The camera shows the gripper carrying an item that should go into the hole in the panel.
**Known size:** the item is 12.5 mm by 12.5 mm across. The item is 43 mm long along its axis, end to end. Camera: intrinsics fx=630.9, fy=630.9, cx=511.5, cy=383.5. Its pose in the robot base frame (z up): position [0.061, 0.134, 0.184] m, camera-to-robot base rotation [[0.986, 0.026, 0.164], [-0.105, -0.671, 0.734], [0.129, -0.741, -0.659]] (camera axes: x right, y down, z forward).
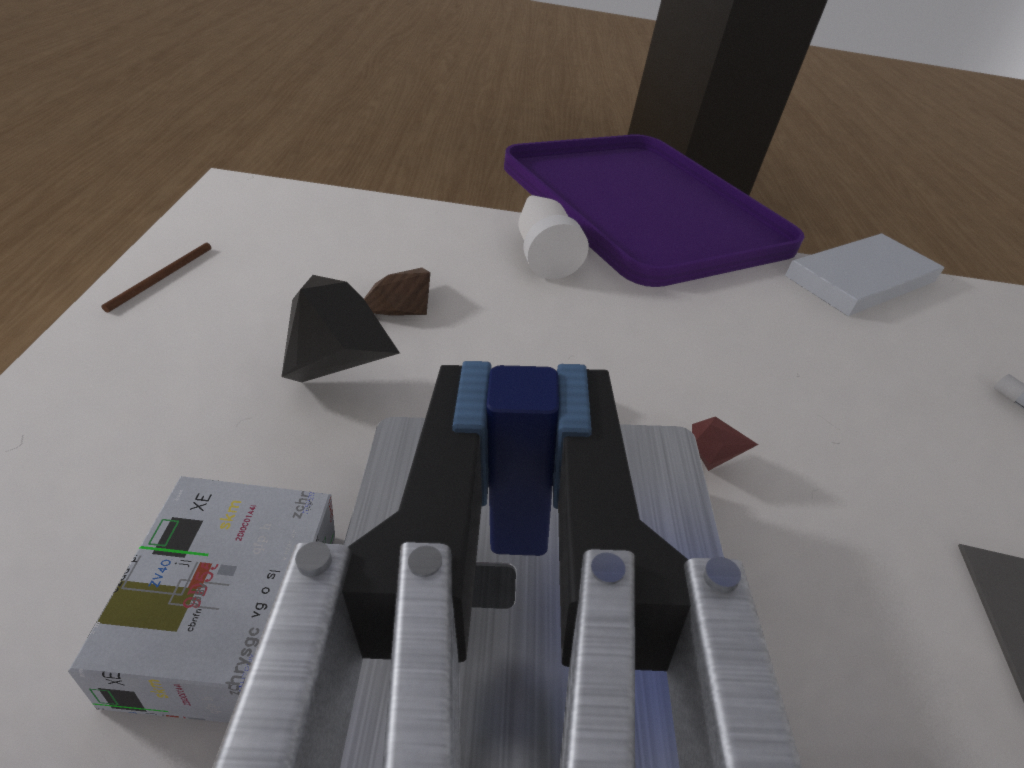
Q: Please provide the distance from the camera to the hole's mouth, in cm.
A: 18.4 cm
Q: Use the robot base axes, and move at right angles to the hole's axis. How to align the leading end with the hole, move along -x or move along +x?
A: -x
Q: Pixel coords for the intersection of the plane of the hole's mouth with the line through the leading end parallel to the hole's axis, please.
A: [517, 622]
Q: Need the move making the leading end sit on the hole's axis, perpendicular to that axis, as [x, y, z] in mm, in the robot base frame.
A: [-6.0, 11.6, -0.9]
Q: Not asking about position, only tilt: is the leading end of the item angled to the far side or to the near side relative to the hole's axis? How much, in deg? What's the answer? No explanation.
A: 0°
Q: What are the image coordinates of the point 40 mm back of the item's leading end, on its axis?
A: [523, 400]
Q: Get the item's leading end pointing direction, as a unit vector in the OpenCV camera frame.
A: [-0.01, 0.75, 0.66]
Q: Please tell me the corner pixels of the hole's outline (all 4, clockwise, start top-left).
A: [468, 562], [516, 564], [514, 608], [463, 606]
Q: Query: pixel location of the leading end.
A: [519, 531]
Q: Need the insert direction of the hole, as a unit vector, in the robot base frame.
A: [0.12, -0.02, -0.99]
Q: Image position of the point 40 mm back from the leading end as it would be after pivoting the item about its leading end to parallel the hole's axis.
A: [523, 400]
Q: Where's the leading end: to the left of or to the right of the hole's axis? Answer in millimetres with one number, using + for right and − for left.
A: 7.1
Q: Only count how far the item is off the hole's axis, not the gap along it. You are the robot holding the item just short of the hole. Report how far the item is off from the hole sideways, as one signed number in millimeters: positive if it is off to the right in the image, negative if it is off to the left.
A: +7.1 mm
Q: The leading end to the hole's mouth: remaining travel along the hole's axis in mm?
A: 40.0 mm
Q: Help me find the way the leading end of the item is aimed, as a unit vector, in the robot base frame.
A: [0.12, -0.02, -0.99]
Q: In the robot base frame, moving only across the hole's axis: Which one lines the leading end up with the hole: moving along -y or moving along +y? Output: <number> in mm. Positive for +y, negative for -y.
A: 11.6
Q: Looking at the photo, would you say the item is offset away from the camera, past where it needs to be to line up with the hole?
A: No
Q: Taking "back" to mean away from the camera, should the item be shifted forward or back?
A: back
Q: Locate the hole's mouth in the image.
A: [490, 584]
